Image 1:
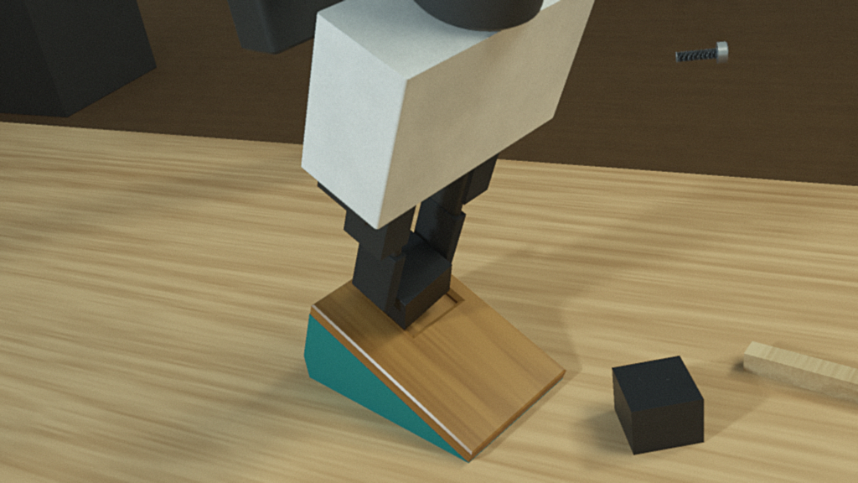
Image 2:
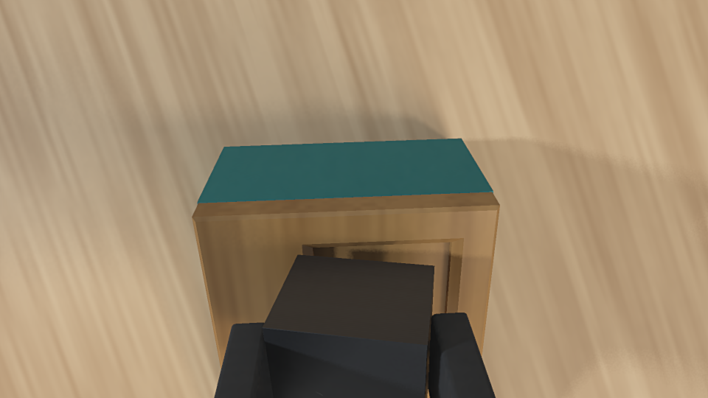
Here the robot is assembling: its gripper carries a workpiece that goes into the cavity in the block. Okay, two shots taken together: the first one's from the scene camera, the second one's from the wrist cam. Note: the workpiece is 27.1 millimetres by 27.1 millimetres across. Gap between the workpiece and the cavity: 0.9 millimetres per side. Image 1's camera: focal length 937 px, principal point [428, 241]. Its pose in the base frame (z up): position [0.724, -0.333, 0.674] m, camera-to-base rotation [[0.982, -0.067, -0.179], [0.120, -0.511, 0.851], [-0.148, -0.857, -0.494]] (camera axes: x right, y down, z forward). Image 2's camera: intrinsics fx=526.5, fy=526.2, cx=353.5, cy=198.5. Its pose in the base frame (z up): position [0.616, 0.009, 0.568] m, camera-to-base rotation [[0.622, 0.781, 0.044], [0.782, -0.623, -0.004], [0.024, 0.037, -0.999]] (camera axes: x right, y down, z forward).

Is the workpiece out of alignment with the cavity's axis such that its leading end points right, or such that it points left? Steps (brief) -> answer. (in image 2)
Leading end at [366, 313]
20 mm back along its center line: [347, 389]
If it were straight, that would be at [372, 388]
The difference has a component of 25.4 px left
At about 5.73 px/mm, that's 25.4 / 5.73 = 4.4 mm
Its back end leans asin(4.4 / 20) = 13° that way, so its leading end points right
=> Right

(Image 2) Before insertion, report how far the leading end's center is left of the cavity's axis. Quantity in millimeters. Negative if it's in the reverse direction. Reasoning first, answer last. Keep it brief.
Leading end at [366, 313], cavity at [383, 305]
Gap along the axis ≈ 4.7 mm
Pushed straight in, it lands at [364, 299]
Its miss has a component of 17.3 px left
Scale that way ≈ 4.62 px/mm
Offset = 17.3 / 4.62 = 3.7 mm
=> 3.7

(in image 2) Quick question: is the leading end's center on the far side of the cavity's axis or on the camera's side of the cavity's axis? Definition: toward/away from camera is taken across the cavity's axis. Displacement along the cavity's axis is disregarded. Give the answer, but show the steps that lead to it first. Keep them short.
Image 2: leading end at [366, 313], cavity at [383, 305]
Image 1: leading end at [404, 290], cavity at [412, 295]
Let g be the gap along the axis, d the offset away from image 2's camera, and s the offset to the right in image 2
s ≈ -3.7 mm
In image 2 it looks 1.1 mm out along the axis: 0.63 g + 0.77 d + 0.02 s = 1.1
In image 1 it looks 1.3 mm out along the axis: 0.64 g - 0.36 d + 0.67 s = 1.3
Solving: g = 4.6 mm, d = -2.3 mm
=> Camera's side
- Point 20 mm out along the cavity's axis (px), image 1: [420, 265]
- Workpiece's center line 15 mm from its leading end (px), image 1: [405, 272]
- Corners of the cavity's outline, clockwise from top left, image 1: [365, 290], [412, 259], [459, 299], [413, 333]
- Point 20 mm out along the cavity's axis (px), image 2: [392, 375]
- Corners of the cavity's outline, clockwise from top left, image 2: [312, 252], [453, 246], [445, 352], [319, 358]
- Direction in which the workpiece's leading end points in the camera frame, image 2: [0.18, -0.48, 0.86]
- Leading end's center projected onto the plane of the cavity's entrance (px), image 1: [403, 296]

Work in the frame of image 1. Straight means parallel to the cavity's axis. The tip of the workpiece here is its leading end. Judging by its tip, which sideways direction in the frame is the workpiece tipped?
Right

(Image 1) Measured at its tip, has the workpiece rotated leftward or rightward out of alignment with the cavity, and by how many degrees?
Rightward, 6°

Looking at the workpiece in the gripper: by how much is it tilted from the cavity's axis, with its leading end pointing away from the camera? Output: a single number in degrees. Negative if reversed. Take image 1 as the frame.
11

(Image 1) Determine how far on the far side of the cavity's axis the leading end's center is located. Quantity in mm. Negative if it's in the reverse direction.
-2.2
